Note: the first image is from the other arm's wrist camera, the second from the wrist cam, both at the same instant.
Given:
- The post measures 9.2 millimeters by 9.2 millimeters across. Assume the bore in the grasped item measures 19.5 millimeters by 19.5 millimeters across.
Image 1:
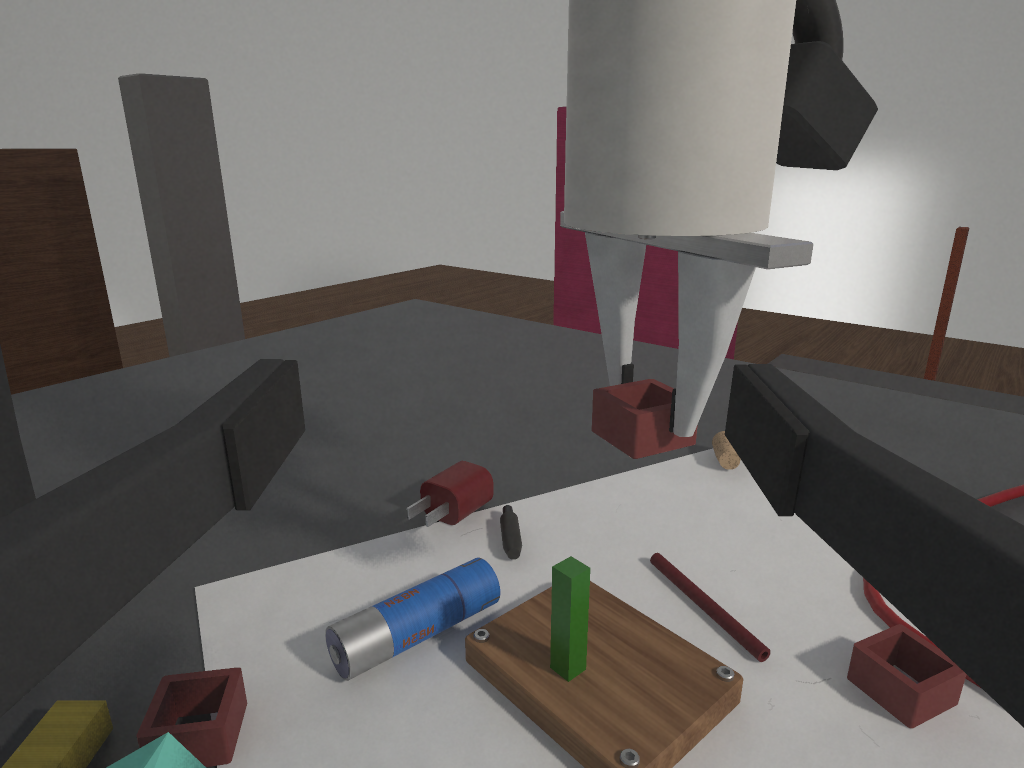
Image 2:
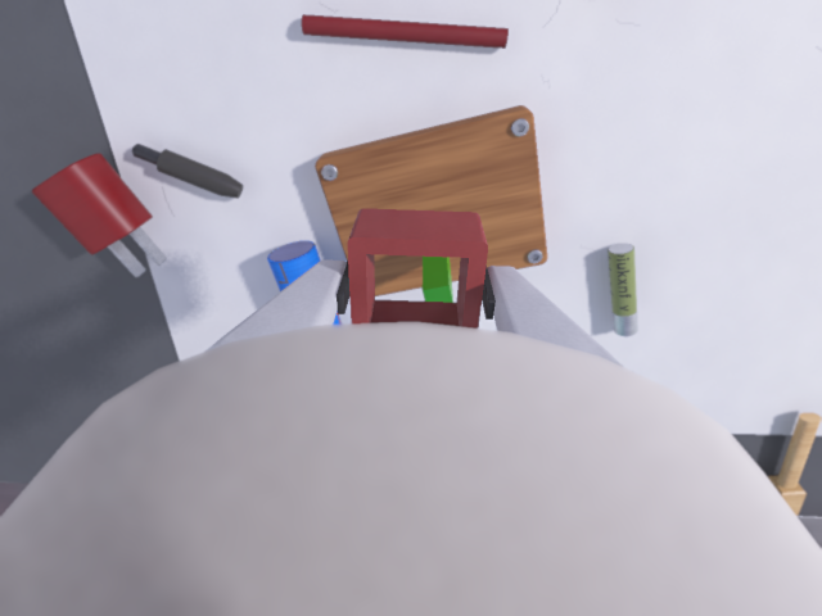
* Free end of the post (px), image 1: (571, 567)
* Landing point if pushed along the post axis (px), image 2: (419, 206)

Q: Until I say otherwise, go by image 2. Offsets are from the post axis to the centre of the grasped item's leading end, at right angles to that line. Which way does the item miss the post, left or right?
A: left
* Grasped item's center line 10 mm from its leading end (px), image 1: (644, 411)
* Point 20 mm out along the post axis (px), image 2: (440, 334)
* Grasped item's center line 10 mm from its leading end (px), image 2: (416, 285)
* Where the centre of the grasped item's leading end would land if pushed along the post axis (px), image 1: (635, 532)
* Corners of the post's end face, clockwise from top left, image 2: (422, 290), (449, 285), (454, 308), (428, 313)
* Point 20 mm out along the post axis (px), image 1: (572, 515)

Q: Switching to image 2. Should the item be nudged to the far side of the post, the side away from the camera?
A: Yes

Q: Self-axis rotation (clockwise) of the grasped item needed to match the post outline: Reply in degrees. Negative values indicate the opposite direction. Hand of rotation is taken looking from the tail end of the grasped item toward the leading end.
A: -15
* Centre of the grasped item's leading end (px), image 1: (642, 437)
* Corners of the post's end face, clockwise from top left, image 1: (552, 566), (571, 556), (590, 567), (571, 578)
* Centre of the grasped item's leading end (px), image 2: (417, 264)
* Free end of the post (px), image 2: (438, 299)
